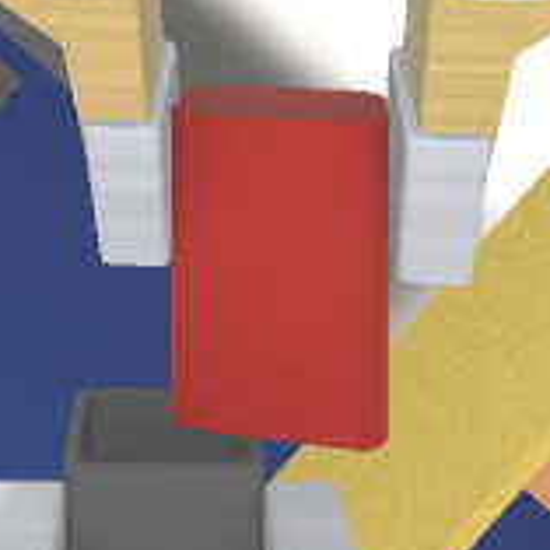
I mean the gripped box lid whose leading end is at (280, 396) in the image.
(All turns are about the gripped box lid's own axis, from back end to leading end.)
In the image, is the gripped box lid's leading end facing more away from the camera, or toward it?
Away
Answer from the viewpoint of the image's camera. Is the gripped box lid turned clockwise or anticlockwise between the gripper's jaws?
Clockwise
